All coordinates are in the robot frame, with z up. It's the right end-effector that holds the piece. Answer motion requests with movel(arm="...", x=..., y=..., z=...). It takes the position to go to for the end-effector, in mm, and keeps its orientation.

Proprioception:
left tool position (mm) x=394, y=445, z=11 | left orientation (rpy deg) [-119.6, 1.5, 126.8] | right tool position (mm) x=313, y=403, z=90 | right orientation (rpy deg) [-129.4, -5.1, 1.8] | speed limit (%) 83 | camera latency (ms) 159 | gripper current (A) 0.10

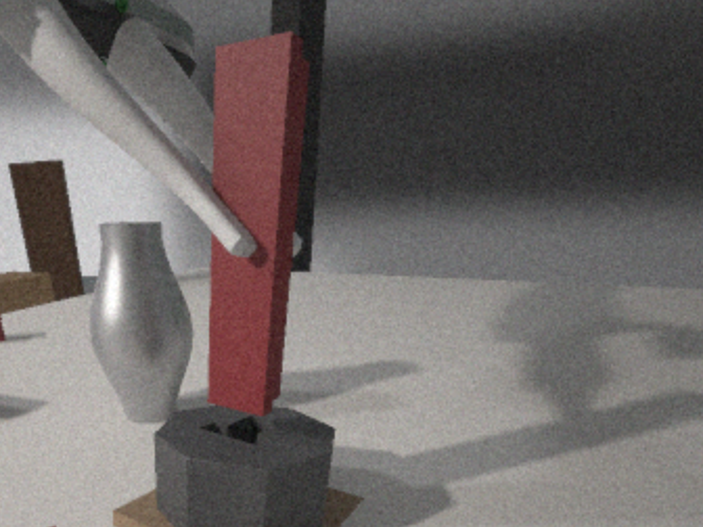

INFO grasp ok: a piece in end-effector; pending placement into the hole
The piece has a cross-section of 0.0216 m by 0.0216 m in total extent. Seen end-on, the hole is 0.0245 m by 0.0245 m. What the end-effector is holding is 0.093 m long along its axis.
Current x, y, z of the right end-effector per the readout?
x=313, y=403, z=90
